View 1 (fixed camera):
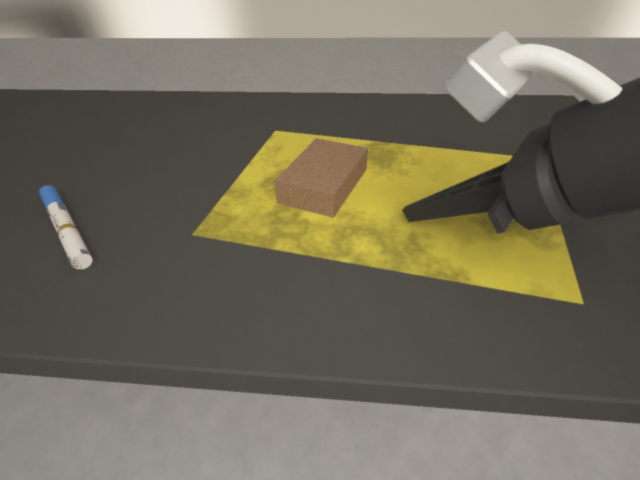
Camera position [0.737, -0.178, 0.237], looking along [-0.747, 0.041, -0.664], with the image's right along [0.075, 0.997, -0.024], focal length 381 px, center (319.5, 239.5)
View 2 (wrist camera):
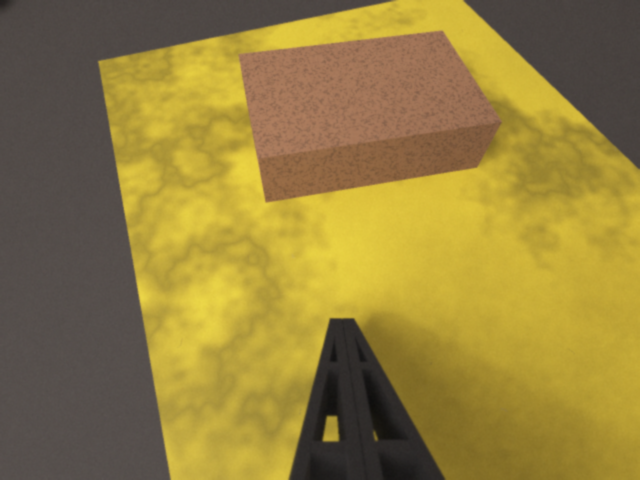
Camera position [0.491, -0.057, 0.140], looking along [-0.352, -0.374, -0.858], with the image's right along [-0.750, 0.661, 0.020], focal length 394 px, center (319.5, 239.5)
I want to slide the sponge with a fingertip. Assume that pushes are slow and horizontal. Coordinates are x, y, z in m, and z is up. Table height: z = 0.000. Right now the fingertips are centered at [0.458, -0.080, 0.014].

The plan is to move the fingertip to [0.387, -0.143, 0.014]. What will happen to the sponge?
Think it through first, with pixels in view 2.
The push goes from [341, 336] to [360, 129].
In view 2, it goes mostly up.
The center of mass is at [359, 111].
The push's line passes through the center of mass.
Pushing up, through the center of mass, slides it with almost no turn.
Answer: It slides along with almost no turn.

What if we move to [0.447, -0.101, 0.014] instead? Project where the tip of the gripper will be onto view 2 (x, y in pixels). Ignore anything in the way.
[323, 272]
